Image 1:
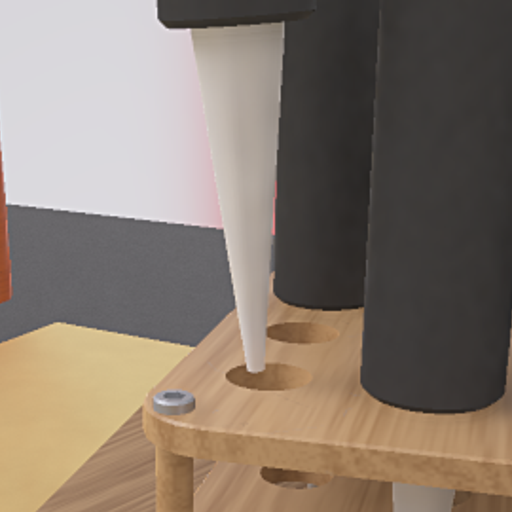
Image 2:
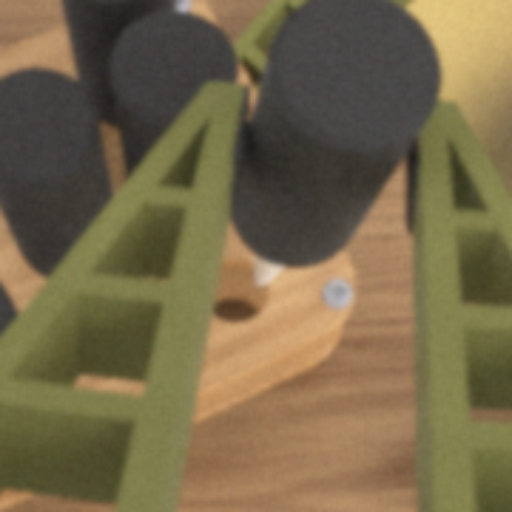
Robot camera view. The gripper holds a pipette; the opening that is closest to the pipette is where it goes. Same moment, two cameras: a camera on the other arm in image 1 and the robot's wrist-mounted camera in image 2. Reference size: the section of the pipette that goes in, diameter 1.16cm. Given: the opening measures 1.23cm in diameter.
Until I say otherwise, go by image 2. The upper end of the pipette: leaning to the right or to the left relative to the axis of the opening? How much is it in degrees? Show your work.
Tip at [261, 279]
50 mm back along its center line: [298, 197]
If it were straight, that would be at [274, 186]
The difference has a component of 24.8 px to the right
At about 7.05 px/mm, that's 24.8 / 7.05 = 3.5 mm
Its upper end leans asin(3.5 / 50) = 4° that way, so its tip points to the left
=> Right, 4°
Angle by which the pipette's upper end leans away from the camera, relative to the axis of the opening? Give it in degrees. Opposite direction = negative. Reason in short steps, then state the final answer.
If it were straight, the pipette would be seen about 16° from end-on
It's seen about 15° from end-on
Its upper end leans 16 - 15 = 1° nearer to the camera, so its tip points further from the camera
=> -1
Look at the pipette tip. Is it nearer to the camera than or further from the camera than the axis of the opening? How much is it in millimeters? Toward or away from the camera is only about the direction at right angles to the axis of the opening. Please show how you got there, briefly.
Image 2: tip at [261, 279], opening at [235, 290]
Image 1: tip at [255, 369], opening at [268, 376]
Let g be the gap along the axis, d the offset away from image 2's camera, and s the offset to the right in image 2
s ≈ 4.4 mm
In image 2 it looks 2.3 mm out along the axis: 0.26 g + 0.97 d - 0.03 s = 2.3
In image 1 it looks 0.9 mm out along the axis: 0.95 g - 0.23 d - 0.23 s = 0.9
Solving: g = 2.5 mm, d = 1.8 mm
=> Further, 1.8 mm
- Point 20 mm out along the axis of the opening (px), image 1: [271, 236]
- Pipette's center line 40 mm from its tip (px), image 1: [239, 66]
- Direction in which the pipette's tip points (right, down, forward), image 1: [0.07, 0.93, 0.36]
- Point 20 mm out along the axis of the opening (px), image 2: [237, 259]
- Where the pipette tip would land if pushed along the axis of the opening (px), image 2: [260, 283]
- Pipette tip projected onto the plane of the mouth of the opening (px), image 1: [255, 386]
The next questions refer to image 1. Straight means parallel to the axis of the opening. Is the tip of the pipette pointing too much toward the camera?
No
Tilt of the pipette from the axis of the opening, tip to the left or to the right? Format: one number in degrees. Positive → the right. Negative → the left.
4
